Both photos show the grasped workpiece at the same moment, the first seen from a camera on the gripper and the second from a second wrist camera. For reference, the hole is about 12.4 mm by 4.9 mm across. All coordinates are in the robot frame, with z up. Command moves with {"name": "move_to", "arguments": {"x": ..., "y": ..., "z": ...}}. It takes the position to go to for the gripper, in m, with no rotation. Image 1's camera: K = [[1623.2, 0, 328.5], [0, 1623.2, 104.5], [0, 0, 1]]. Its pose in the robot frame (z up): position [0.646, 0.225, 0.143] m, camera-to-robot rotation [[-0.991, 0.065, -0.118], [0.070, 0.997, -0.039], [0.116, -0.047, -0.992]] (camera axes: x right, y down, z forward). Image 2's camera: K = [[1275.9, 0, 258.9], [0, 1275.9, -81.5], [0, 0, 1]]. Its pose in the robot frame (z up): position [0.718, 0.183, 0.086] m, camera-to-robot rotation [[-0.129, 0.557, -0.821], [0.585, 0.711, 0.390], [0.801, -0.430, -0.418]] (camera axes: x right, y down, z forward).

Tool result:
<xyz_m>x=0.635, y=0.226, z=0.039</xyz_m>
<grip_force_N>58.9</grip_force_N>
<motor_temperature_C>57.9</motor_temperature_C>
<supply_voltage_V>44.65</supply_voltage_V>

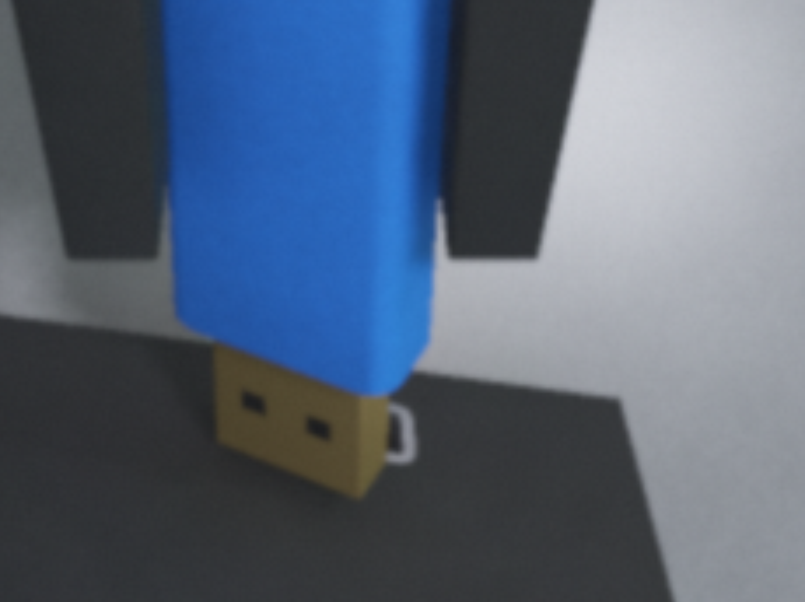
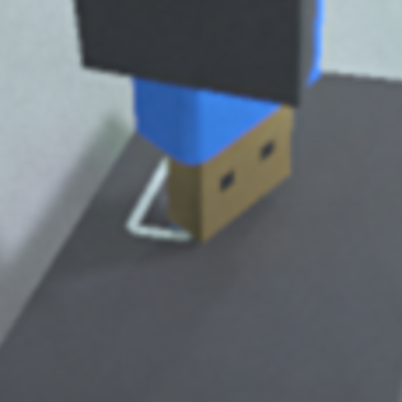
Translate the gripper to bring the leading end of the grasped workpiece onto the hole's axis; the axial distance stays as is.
{"name": "move_to", "arguments": {"x": 0.632, "y": 0.224, "z": 0.034}}
